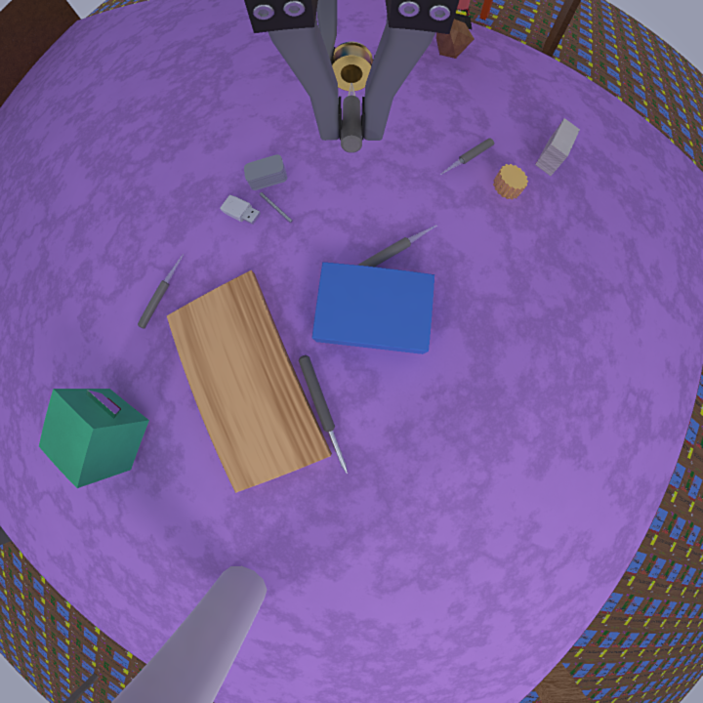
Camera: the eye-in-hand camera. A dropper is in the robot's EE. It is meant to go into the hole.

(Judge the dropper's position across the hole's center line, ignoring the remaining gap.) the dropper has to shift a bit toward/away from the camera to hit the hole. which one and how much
toward, 1.3 mm
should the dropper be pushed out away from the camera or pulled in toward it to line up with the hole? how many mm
pulled in toward the camera, 1.3 mm
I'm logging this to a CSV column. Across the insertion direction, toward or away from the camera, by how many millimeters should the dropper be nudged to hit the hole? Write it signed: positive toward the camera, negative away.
1.3
